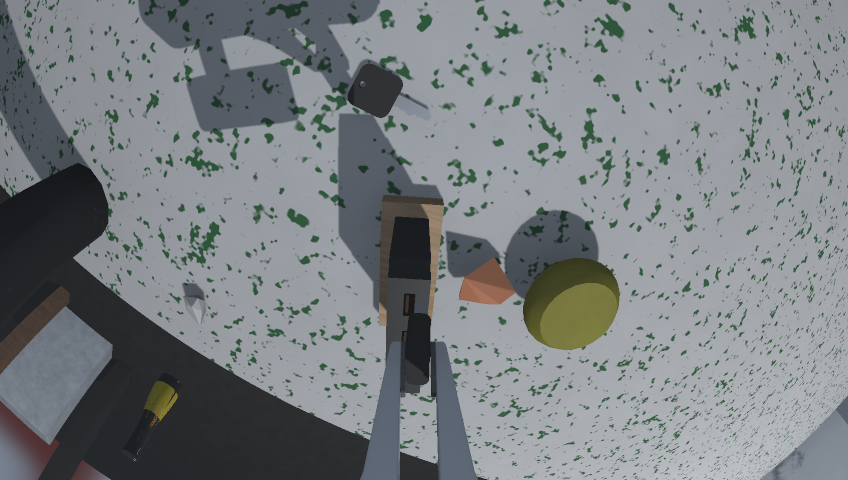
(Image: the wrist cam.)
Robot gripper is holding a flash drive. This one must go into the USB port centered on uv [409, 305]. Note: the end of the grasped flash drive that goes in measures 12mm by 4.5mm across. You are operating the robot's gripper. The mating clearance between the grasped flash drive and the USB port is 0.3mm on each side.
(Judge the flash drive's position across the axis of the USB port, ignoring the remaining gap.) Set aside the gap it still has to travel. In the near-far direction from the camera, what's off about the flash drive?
It's too near the camera.

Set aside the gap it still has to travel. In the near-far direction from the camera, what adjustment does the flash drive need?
Move it farther from the camera.

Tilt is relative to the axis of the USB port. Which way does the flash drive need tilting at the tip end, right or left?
Left

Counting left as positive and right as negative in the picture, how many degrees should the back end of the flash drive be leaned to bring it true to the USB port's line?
-2.8°

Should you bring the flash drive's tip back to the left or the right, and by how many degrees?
The left, 2.8°

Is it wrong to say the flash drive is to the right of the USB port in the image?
No

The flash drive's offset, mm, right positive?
5.0 mm

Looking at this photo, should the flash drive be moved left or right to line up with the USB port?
It should be moved left.
